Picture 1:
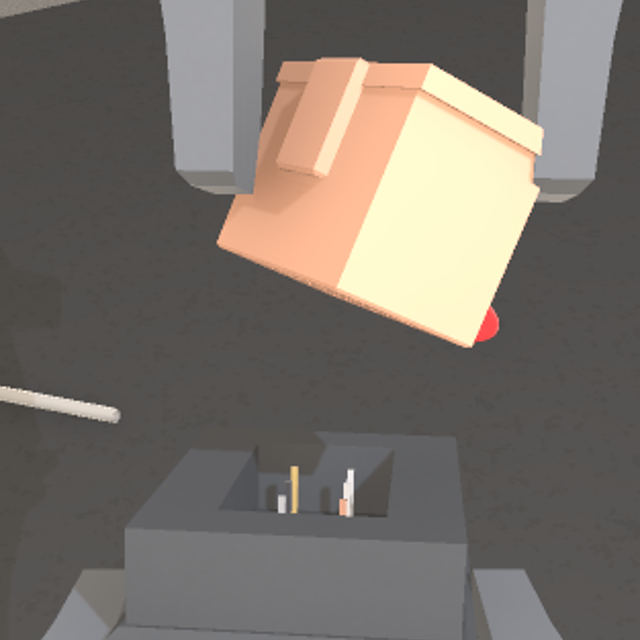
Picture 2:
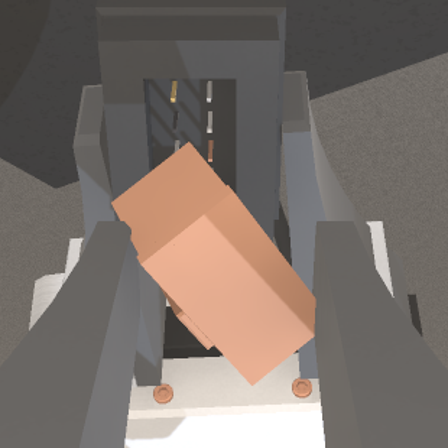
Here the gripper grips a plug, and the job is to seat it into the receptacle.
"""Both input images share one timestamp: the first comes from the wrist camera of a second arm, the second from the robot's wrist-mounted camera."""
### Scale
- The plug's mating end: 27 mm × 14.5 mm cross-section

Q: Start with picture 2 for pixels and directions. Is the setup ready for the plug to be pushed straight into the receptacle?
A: Not yet. Swing the plug's rear end 20 degrees left and 10 degrees away from the camera, pivoting on its leading end. Roll it 31 degrees clockwise, as seen from its rear end. Shift the plug 0.0018 m left and 0.0027 m toward the camera. Then guide it straight in.

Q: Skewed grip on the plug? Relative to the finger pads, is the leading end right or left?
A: left

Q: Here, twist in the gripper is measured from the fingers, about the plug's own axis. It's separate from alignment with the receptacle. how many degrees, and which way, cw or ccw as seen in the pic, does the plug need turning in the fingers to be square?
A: 33° cw

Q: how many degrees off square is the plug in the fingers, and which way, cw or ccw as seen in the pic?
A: 33° ccw

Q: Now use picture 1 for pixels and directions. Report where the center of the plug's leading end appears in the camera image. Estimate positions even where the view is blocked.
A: (334, 293)

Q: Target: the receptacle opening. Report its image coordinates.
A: (315, 475)

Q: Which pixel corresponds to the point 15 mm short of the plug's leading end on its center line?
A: (397, 141)

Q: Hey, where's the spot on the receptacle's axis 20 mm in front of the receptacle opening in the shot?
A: (320, 272)

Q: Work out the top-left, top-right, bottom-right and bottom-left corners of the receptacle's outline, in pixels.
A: (258, 442), (395, 447), (386, 517), (217, 509)

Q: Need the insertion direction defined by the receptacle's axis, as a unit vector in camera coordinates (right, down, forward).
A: [-0.02, 0.97, 0.25]

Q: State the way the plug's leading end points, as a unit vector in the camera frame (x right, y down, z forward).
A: [-0.39, 0.91, 0.13]

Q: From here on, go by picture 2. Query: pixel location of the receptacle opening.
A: (192, 150)

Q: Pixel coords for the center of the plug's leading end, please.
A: (198, 230)

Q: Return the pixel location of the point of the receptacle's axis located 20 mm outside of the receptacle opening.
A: (186, 222)

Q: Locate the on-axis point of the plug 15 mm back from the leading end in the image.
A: (232, 279)

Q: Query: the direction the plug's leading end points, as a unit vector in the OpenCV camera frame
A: [-0.35, -0.39, 0.85]

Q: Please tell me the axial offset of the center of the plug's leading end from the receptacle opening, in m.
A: 0.0183 m

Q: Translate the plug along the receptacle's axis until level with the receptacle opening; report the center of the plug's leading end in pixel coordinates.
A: (201, 164)

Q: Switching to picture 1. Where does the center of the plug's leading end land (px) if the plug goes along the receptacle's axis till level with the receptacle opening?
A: (329, 483)

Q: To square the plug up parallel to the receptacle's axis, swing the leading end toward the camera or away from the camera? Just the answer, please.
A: away
